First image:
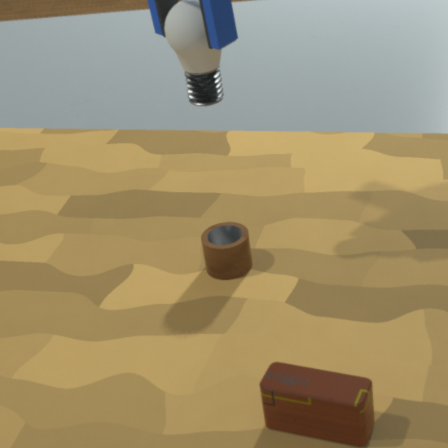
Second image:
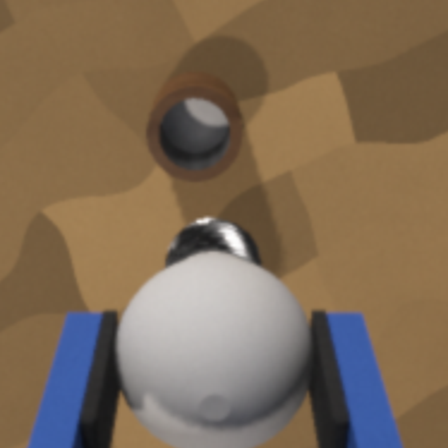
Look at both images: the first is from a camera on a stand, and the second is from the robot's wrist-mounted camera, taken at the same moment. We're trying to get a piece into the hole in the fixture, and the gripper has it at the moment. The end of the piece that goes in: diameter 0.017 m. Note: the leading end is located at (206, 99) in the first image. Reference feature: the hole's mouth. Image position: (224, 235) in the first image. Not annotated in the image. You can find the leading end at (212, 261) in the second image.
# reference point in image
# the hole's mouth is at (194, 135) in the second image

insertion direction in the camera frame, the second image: [0.02, -0.46, 0.89]
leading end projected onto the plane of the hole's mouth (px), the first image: (227, 239)
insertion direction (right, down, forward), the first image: [0.07, 0.87, 0.50]
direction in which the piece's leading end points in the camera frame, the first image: [0.07, 0.87, 0.50]
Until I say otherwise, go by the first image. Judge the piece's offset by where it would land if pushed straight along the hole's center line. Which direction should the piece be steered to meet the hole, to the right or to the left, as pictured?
It should be steered to the left.
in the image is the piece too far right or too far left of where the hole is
too far right
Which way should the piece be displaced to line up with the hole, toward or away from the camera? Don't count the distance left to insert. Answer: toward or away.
away
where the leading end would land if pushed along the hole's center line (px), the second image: (211, 144)
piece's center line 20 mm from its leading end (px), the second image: (213, 310)
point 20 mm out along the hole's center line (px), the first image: (219, 202)
